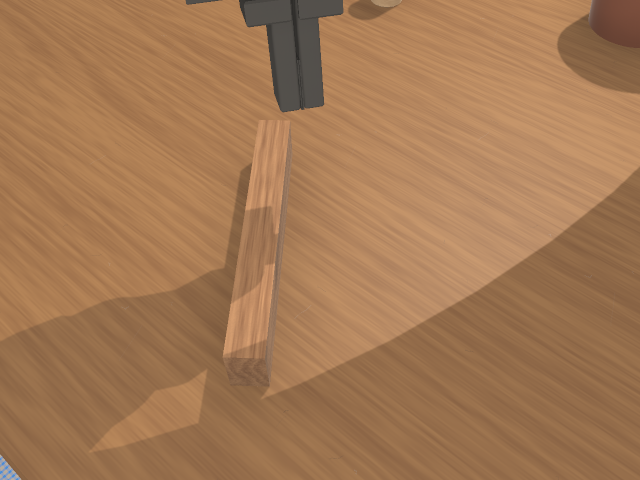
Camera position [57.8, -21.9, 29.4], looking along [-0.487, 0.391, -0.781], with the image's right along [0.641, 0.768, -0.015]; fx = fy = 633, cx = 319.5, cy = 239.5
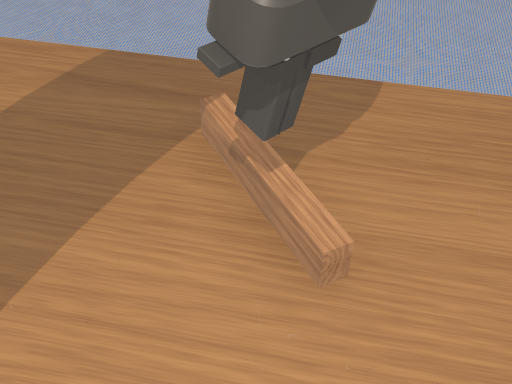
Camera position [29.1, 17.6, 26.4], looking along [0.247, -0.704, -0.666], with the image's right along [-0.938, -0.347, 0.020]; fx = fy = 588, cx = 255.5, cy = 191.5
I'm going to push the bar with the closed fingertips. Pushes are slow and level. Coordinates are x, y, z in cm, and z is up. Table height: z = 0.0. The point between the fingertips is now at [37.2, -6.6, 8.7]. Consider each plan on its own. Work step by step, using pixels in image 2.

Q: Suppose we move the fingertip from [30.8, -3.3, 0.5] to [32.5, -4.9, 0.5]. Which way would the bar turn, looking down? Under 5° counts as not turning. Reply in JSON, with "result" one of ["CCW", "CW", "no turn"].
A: Center of mass: [265, 178]
Path: [349, 300] to [326, 271]
The line of the push goes through the center of mass.
That leaves almost no lever to turn it.
Answer: {"result": "no turn"}

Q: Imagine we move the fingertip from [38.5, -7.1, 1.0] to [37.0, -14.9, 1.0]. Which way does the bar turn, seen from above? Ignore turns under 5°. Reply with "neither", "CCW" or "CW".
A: Center of mass: [265, 178]
Path: [243, 214] to [303, 148]
Looking along the push, its line passes 0.3 cm right of the center of mass.
The fingertip meets that side 31° from head-on, so it slides along it, and the force ends up right of the center of mass.
That turns it counterclockwise.
Answer: CCW

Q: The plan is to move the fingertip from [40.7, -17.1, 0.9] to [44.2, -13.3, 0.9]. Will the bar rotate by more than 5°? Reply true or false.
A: Center of mass: [265, 178]
Path: [264, 121] to [200, 139]
Looking along the push, its line passes 6.5 cm right of the center of mass.
Pushing on the right turns it counterclockwise.
Answer: true

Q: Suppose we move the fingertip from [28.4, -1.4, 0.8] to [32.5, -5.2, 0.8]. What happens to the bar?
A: Center of mass: [265, 178]
Path: [387, 337] to [327, 263]
The line of the push goes through the center of mass.
That leaves almost no lever to turn it.
Answer: It slides along with almost no turn.

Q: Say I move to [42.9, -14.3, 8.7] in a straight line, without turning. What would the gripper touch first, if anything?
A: Path of the gripper's tip: [263, 120] to [220, 36]
Height above the table: 8.7 cm to 8.7 cm
Nothing is in the way.
Answer: Nothing

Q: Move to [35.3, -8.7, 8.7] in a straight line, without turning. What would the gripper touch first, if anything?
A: Path of the gripper's tip: [263, 120] to [309, 106]
Height above the table: 8.7 cm to 8.7 cm
Nothing is in the way.
Answer: Nothing

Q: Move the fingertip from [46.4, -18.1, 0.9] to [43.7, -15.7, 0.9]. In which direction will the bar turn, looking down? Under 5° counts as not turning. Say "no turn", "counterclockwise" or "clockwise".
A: Center of mass: [265, 178]
Path: [201, 98] to [220, 122]
Looking along the push, its line passes 0.3 cm left of the center of mass.
That leaves almost no lever to turn it.
Answer: no turn

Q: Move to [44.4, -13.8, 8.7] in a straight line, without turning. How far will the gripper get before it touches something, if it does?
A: Path of the gripper's tip: [263, 120] to [196, 35]
Height above the table: 8.7 cm to 8.7 cm
Nothing is in the way.
Answer: All the way
